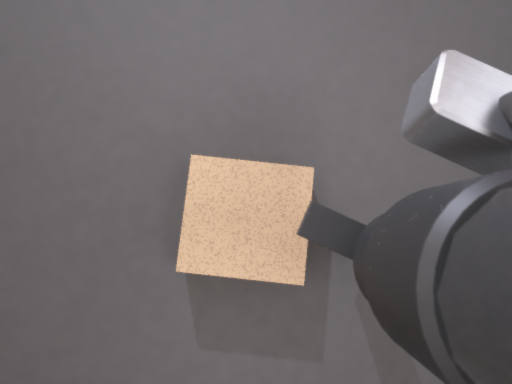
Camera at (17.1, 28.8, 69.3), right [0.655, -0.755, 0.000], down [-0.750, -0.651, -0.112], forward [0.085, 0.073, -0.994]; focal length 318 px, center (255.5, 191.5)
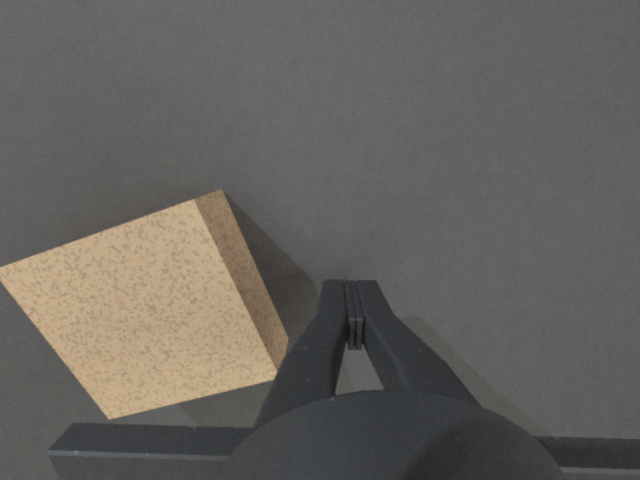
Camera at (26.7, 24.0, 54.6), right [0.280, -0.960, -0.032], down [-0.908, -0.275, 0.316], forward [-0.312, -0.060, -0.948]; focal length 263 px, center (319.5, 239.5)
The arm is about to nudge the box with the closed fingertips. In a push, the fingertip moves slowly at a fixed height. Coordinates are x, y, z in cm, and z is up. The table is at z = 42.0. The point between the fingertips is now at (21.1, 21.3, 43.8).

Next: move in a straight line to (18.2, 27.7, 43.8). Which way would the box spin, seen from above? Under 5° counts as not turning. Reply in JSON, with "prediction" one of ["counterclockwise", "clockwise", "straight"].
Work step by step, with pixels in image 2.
The push goes from (349, 292) to (202, 308).
In image 2, it goes mostly left.
The center of mass is at (162, 309). Projected to the push's height, it's at (158, 314).
The push's line passes through the center of mass.
Pushing left, through the center of mass, slides it with almost no turn.
Answer: {"prediction": "straight"}
